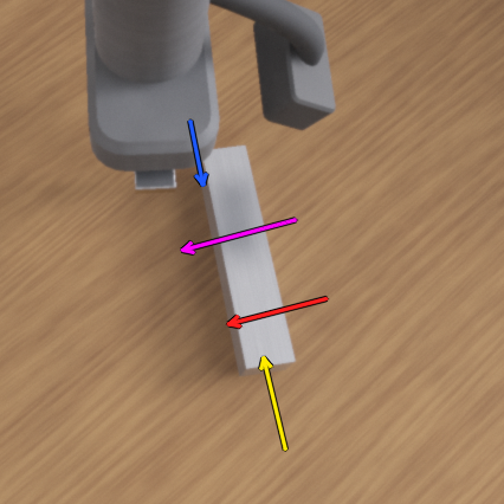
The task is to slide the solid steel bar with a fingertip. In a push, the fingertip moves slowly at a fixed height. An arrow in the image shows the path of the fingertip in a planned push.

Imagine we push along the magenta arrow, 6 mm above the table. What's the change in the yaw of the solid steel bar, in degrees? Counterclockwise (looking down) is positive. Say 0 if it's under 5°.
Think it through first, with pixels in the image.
The push goes from (295, 220) to (182, 250).
In the image, it goes mostly left.
The center of mass is at (242, 257).
The push's line passes above the center of mass.
Pushing left, above the center of mass, turns it counterclockwise.
Answer: 41
